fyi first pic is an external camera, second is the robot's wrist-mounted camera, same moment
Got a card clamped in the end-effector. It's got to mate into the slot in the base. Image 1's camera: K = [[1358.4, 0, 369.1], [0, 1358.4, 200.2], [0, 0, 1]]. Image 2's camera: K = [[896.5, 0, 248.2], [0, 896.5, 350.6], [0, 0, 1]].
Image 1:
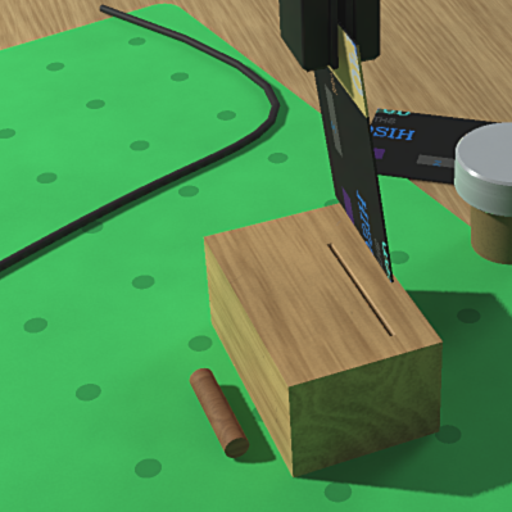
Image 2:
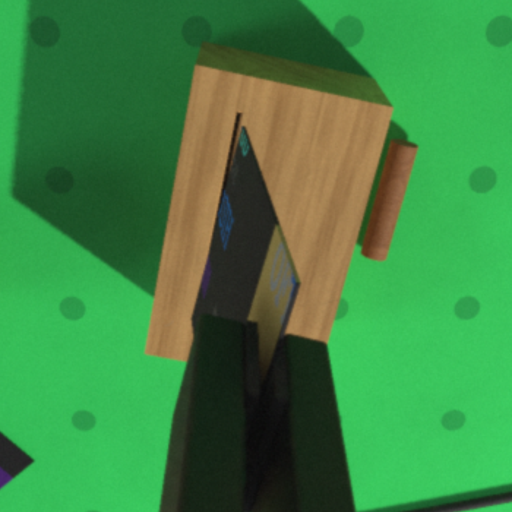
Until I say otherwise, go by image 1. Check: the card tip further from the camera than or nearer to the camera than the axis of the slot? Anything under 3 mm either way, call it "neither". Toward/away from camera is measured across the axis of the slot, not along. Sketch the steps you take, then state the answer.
Image 1: tip at (363, 237), slot at (359, 287)
Image 2: tip at (216, 227), slot at (219, 208)
Let g be the gap along the axis, d the offset away from image 1's camera, and s the offset to the right in image 1
s ≈ 1.5 mm
In image 1 it looks 16.5 mm out along the axis: 0.79 g + 0.62 d = 16.5
In image 2 it looks 4.7 mm out along the axis: 0.32 g + 0.83 d - 0.46 s = 4.7
Solving: g = 22.6 mm, d = -2.2 mm
Answer: neither

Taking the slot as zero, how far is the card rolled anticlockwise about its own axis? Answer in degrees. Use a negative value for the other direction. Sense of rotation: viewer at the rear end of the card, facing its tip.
-3

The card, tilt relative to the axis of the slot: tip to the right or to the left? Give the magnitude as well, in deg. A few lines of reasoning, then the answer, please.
Tip at (363, 237)
50 mm back along its center line: (342, 109)
If it were straight, that would be at (362, 107)
The difference has a component of 19.5 px to the left
At about 3.22 px/mm, that's 19.5 / 3.22 = 6.1 mm
Its rear end leans asin(6.1 / 50) = 7° that way, so its tip points to the right
Answer: right, 7°

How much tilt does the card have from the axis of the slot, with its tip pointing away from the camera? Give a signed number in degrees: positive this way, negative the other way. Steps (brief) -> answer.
If it were straight, the card would be seen about 54° from end-on
It's seen about 53° from end-on
Its rear end leans 54 - 53 = 1° nearer to the camera, so its tip points further from the camera
Answer: +1

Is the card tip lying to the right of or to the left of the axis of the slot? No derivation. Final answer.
right

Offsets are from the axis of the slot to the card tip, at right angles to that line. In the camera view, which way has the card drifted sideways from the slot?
To the right
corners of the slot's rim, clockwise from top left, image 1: (329, 246), (332, 245), (392, 332), (389, 333)
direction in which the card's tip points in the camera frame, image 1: [0.13, 0.81, 0.58]
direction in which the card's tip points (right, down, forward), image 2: [-0.11, -0.51, 0.86]
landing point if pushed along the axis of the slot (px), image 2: (219, 199)
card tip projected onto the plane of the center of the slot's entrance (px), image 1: (363, 291)
